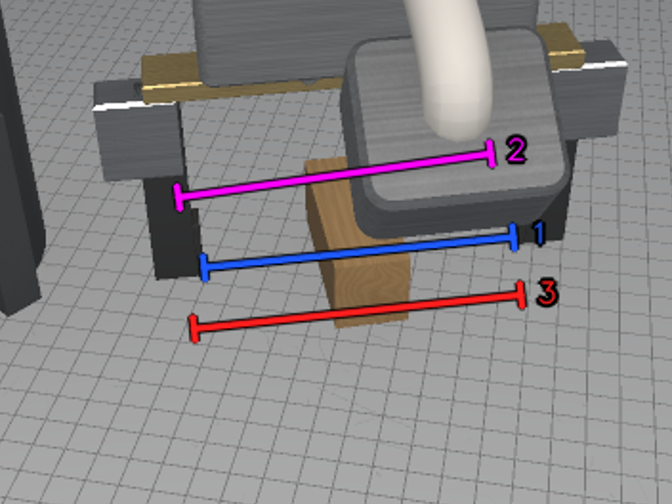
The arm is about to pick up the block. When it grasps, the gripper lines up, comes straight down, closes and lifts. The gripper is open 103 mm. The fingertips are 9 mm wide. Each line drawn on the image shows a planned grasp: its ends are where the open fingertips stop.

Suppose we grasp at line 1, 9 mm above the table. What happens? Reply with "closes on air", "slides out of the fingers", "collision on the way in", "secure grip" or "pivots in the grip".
secure grip
